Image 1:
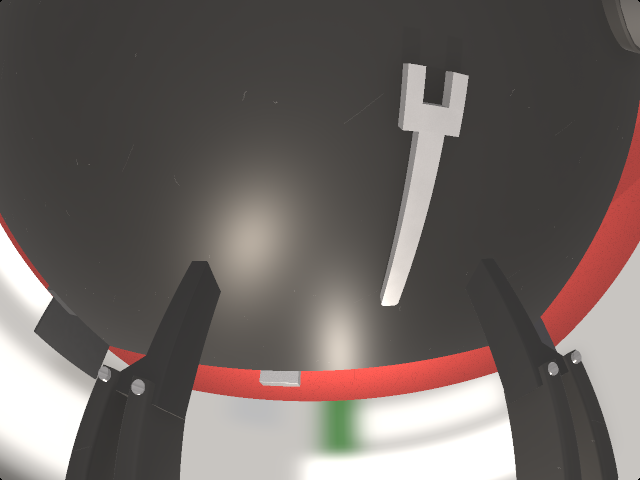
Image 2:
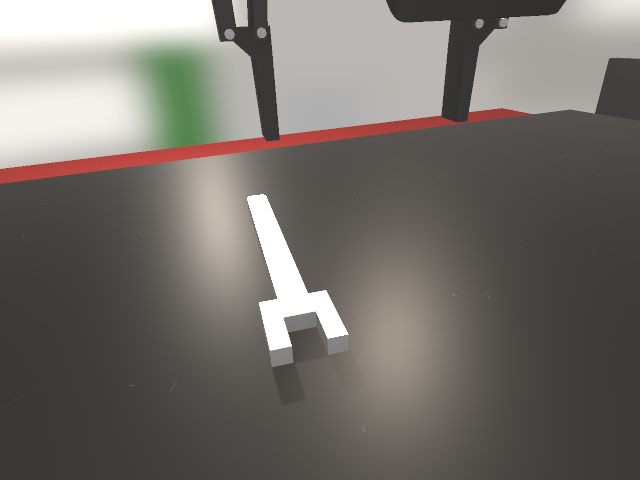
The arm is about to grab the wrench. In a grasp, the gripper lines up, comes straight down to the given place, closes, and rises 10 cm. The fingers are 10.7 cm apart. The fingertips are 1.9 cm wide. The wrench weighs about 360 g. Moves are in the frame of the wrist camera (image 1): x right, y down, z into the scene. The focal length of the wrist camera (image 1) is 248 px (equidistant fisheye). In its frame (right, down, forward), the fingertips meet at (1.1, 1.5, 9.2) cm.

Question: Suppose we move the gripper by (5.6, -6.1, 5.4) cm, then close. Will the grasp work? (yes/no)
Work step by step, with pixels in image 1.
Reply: Open fingertips: (342, 165) and (488, 175)
Their height above the table: 1.4 cm
Way in: clear.
Between the pads: nothing. They close 0.3 cm short of it.
Answer: no

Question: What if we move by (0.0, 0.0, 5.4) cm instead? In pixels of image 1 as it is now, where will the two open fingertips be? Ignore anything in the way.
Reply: (250, 264) and (423, 263)

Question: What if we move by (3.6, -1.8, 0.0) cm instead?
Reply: (303, 231) and (527, 232)

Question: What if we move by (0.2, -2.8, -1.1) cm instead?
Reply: (208, 203) and (491, 205)

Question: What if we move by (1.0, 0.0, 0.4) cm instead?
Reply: (241, 277) and (485, 272)
